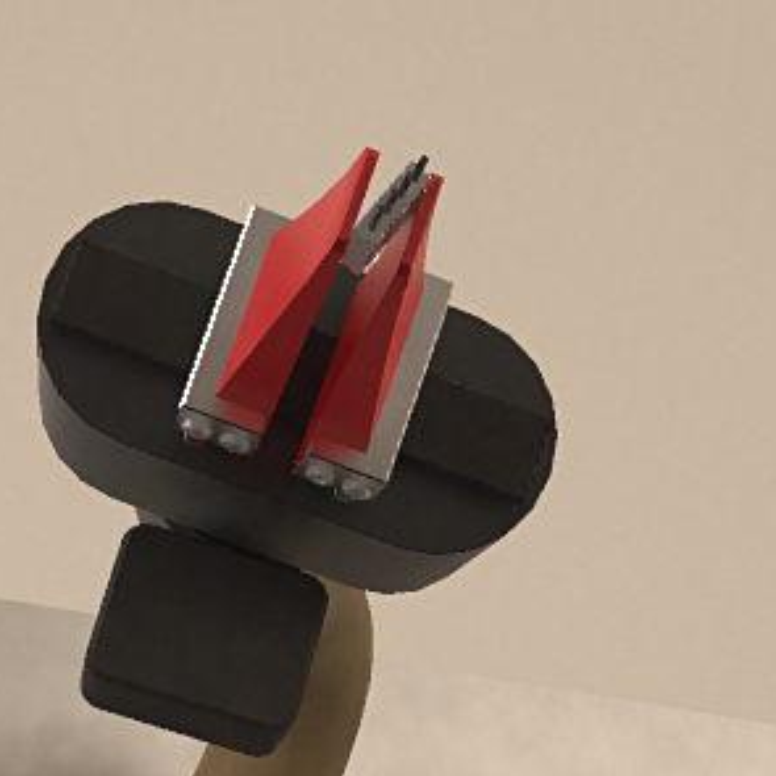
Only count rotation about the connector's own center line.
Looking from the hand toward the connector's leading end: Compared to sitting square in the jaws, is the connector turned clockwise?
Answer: No
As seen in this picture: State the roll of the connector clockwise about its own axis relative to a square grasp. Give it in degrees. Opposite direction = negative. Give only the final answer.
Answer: 20.6
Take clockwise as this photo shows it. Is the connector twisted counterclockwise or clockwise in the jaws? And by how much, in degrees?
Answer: Clockwise, 20.6°
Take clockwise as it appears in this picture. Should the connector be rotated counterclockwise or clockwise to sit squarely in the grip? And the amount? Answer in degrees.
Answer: Counterclockwise, 20.6°
